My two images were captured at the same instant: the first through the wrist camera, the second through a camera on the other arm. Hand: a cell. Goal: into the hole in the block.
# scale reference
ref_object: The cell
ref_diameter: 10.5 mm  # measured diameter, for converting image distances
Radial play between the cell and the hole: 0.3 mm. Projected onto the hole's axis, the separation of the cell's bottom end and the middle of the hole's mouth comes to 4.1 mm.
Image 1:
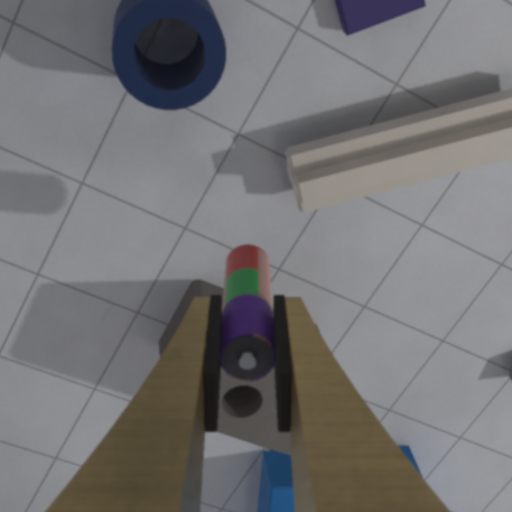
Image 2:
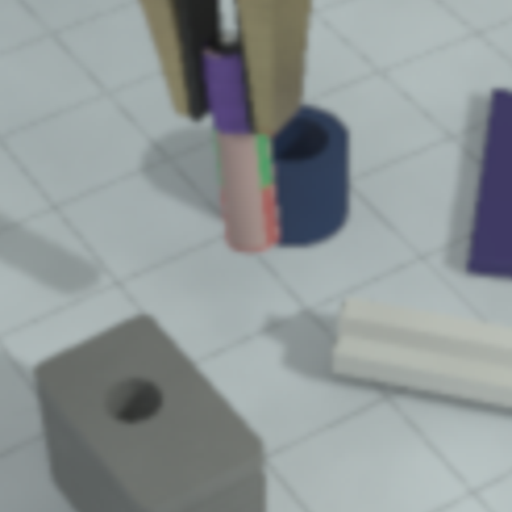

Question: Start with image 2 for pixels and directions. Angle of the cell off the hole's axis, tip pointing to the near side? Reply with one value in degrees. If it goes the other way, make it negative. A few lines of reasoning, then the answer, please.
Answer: If it were straight, the cell would be seen about 47° from end-on
It's seen about 56° from end-on
Its tail end leans 56 - 47 = 9° to the far side, so its tip points to the near side
Final answer: 9
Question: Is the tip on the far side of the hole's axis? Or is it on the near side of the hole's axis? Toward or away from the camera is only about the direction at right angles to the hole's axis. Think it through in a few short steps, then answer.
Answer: Image 2: tip at (252, 239), hole at (133, 400)
Image 1: tip at (247, 264), hole at (242, 401)
Let g be the gap along the axis, d the offset away from image 2's camera, and s the offset to the right in image 2
s ≈ 25.0 mm
In image 2 it looks 28.8 mm out along the axis: 0.68 g + 0.73 d - 0.04 s = 28.8
In image 1 it looks -31.2 mm out along the axis: 0.64 g - 0.7 d - 0.32 s = -31.2
Solving: g = 4.2 mm, d = 36.9 mm
Final answer: Far side
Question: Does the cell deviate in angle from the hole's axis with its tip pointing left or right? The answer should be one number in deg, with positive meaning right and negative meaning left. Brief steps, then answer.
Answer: Tip at (252, 239)
30 mm back along its center line: (238, 107)
If it were straight, that would be at (248, 121)
The difference has a component of 8.3 px left
At about 5.33 px/mm, that's 8.3 / 5.33 = 1.6 mm
Its tail end leans asin(1.6 / 30) = 3° that way, so its tip points right
Final answer: 3
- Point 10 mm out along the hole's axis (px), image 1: (246, 426)
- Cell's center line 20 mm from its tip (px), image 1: (247, 301)
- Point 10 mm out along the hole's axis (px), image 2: (128, 363)
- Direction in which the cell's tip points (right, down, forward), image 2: [0.07, 0.73, 0.68]
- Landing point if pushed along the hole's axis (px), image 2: (253, 254)
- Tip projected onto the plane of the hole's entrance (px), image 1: (245, 256)
